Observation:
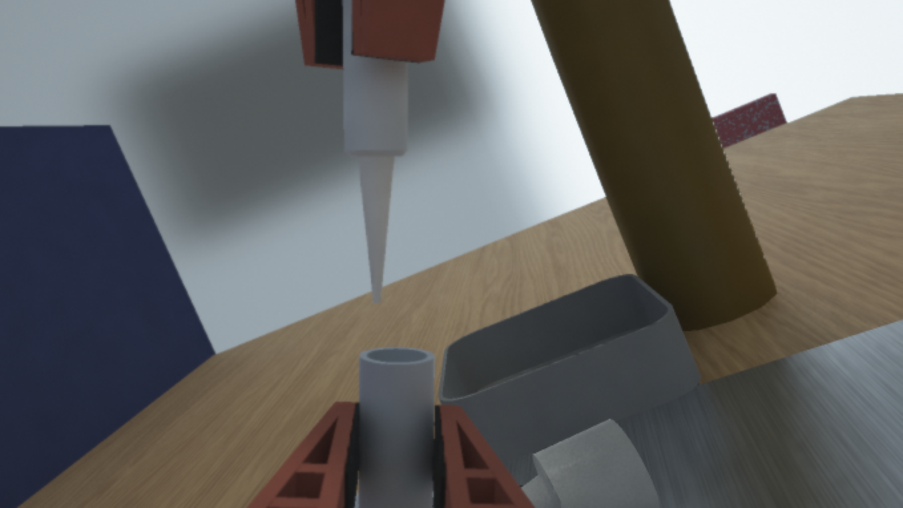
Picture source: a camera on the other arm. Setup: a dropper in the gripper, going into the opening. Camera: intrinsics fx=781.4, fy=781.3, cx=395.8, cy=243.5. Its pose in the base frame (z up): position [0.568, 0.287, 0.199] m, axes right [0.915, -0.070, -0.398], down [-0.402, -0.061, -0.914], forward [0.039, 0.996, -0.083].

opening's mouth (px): (397, 355)
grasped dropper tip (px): (377, 302)
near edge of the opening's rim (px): (397, 362)
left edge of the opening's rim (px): (366, 355)
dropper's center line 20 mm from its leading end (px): (376, 196)
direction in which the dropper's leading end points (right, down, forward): [0.00, 1.00, 0.09]
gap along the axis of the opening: 9.5 mm
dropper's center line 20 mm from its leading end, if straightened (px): (377, 196)
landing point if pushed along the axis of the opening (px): (376, 352)
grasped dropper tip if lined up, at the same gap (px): (397, 305)
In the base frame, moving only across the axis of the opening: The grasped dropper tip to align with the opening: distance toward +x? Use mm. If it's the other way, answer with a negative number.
3.3
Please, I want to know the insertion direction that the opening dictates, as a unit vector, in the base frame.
[-0.41, 0.03, -0.91]
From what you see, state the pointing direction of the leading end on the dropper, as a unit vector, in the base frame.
[-0.39, 0.03, -0.92]
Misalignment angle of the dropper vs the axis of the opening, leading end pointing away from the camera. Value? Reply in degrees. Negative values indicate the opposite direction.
0
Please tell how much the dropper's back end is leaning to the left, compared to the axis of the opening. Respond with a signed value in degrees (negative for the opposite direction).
1
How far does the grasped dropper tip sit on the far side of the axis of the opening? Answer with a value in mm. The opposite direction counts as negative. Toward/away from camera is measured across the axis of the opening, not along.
2.7
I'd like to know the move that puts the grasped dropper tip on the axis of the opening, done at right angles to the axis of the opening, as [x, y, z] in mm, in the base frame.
[3.3, -2.9, -1.6]
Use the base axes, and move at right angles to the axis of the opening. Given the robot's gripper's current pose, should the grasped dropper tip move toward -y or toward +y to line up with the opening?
-y
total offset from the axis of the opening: 4.7 mm
